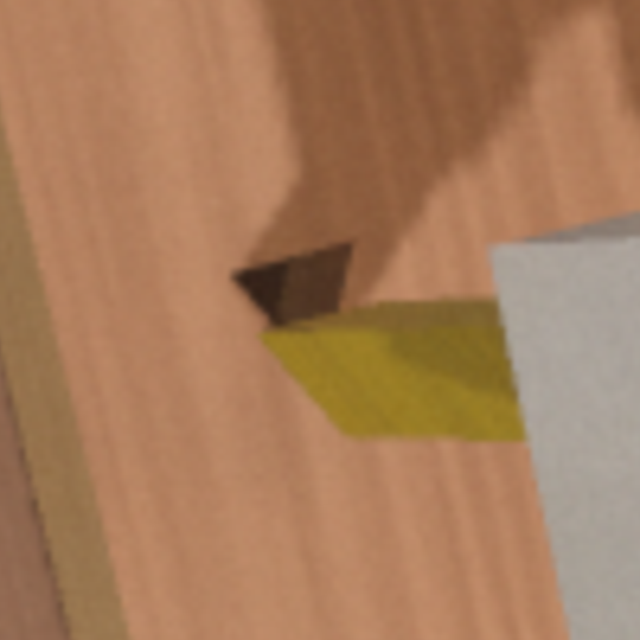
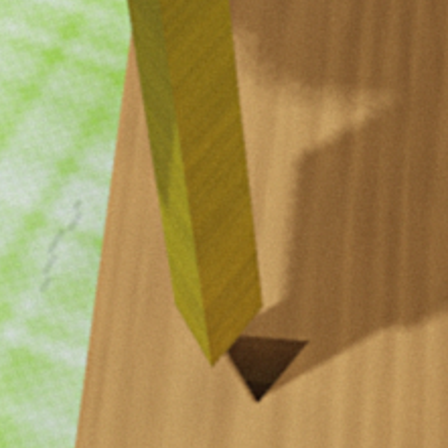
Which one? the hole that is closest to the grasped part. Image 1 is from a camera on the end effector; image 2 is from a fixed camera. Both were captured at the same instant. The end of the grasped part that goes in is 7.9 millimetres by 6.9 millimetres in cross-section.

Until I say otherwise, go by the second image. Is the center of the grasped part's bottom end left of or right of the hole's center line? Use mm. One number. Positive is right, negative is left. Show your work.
Leading end at [216, 327], hole at [261, 359]
Gap along the axis ≈ 7.9 mm
Pushed straight in, it lands at [213, 380]
Its miss has a component of 45.8 px left
Scale that way ≈ 10.92 px/mm
Offset = 45.8 / 10.92 = 4.2 mm
So: -4.2
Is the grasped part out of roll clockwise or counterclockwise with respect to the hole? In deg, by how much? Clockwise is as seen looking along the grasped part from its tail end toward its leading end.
Clockwise, 1 degree
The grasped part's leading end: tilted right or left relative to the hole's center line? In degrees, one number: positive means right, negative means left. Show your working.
Leading end at [216, 327]
30 mm back along its center line: [185, 97]
If it were straight, that would be at [232, 97]
The difference has a component of 47.4 px left
At about 12.67 px/mm, that's 47.4 / 12.67 = 3.7 mm
Its tail end leans asin(3.7 / 30) = 7° that way, so its leading end points right
So: 7
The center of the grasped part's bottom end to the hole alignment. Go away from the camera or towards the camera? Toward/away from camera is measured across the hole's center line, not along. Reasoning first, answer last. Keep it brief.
The second image: leading end at [216, 327], hole at [261, 359]
The first image: leading end at [325, 357], hole at [302, 298]
Let g be the gap along the axis, d the offset away from the second image's camera, and s the offset to the right in the second image
s ≈ -4.2 mm
In the second image it looks 2.4 mm out along the axis: 0.59 g + 0.8 d + 0.01 s = 2.4
In the first image it looks 3.4 mm across the axis (down is positive): -0.99 d - 0.14 s = 3.4
Solving: g = 8.0 mm, d = -2.8 mm
So: Away
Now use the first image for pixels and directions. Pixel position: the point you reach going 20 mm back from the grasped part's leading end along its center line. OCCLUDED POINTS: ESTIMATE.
[488, 354]
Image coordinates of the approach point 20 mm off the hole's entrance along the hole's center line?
[495, 278]
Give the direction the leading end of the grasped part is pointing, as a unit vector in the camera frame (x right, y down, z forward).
[-0.53, 0.00, 0.84]
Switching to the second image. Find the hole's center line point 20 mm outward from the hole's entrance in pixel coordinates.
[274, 220]
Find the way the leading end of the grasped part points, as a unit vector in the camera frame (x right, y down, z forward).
[0.07, 0.67, 0.74]
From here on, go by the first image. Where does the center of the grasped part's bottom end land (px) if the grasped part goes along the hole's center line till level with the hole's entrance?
[253, 362]
